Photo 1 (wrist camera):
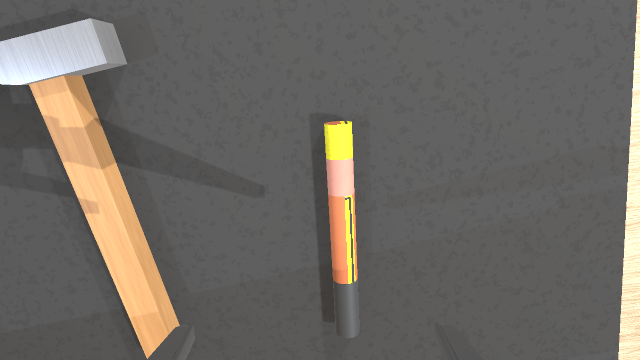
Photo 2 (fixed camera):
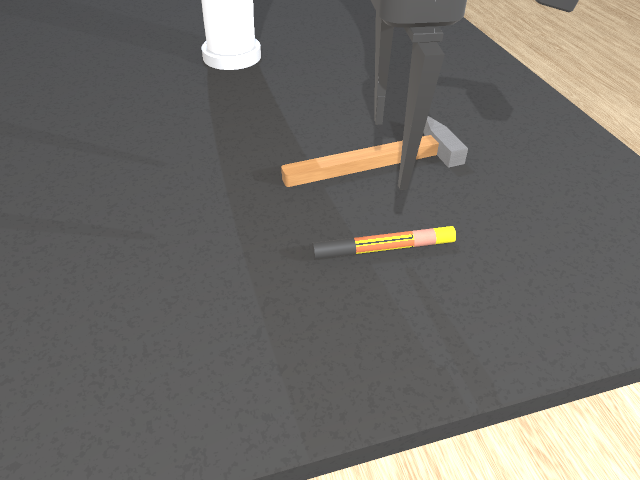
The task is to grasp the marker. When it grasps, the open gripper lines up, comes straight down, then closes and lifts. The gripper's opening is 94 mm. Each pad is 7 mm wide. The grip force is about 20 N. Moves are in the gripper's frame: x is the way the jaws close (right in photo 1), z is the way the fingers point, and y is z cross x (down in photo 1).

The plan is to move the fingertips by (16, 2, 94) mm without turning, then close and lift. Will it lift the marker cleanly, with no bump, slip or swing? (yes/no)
yes

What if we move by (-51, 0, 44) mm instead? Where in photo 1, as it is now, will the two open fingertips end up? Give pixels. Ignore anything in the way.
(118, 274) and (305, 273)

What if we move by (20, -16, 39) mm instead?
(258, 250) and (453, 249)

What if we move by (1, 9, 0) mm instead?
(200, 351) and (435, 349)

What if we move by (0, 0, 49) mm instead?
(223, 268) and (405, 267)
